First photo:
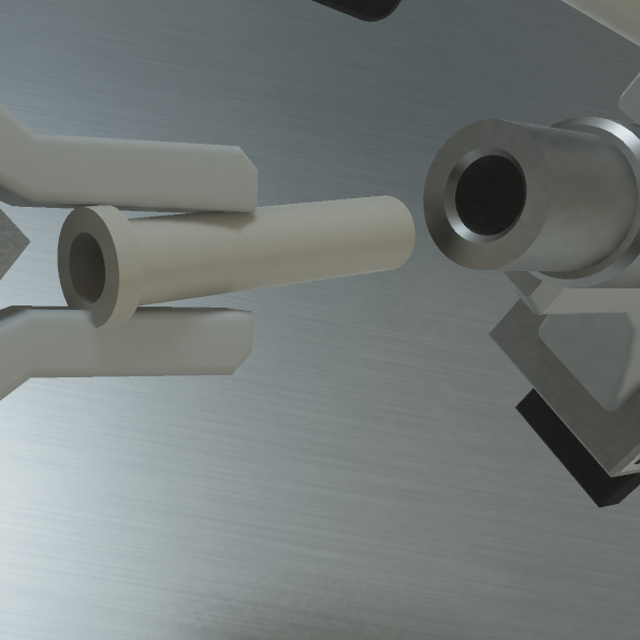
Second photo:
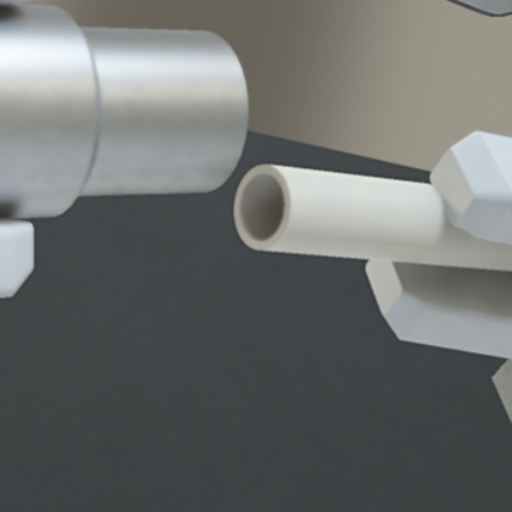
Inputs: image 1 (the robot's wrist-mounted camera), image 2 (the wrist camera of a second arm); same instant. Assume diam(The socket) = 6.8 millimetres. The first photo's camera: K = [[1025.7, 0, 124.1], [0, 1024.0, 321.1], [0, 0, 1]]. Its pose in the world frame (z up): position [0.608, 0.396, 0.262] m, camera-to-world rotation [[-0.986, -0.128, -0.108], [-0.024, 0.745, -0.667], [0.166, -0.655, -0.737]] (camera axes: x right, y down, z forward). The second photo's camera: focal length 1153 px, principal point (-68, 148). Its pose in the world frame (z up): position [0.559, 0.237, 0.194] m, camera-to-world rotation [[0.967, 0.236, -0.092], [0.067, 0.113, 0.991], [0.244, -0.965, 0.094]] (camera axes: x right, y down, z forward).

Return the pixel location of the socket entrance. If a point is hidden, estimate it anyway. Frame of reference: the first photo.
(483, 195)

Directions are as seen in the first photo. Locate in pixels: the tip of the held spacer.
(386, 232)

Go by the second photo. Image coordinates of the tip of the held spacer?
(261, 207)

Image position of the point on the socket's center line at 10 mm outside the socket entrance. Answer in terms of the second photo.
(303, 112)

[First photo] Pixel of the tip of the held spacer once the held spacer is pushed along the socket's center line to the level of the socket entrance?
(412, 234)

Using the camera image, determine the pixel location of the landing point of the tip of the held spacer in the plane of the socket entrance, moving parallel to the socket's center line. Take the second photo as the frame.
(224, 208)

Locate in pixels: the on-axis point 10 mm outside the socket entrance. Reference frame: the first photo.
(404, 188)

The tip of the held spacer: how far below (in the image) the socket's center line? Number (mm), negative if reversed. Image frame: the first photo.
4

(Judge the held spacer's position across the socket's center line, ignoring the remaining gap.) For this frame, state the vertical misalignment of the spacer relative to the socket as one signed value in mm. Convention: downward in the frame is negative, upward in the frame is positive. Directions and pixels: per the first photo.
-4 mm

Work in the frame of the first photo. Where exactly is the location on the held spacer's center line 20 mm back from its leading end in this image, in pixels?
(206, 253)

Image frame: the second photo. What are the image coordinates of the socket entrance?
(199, 111)

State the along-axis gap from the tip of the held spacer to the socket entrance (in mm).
3

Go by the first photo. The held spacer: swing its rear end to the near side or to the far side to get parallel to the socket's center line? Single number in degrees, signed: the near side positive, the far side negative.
2

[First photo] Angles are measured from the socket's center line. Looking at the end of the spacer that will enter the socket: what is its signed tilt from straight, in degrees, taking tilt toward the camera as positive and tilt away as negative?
2°

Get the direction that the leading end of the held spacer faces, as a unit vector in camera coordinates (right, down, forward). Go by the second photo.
[-0.91, -0.10, -0.39]

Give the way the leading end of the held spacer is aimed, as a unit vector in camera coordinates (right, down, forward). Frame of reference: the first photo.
[0.84, -0.13, 0.52]

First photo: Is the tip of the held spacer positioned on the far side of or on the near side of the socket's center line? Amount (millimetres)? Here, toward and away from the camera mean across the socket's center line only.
7 mm to the far side

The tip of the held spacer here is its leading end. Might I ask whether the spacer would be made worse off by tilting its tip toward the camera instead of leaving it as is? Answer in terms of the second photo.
Yes

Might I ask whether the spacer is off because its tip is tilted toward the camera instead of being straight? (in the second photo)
Yes

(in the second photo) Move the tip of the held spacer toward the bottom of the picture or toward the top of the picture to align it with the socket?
Up

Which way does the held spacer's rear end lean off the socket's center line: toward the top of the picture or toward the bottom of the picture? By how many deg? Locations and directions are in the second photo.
6° down

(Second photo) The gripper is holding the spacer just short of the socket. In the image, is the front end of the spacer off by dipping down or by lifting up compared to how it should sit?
up
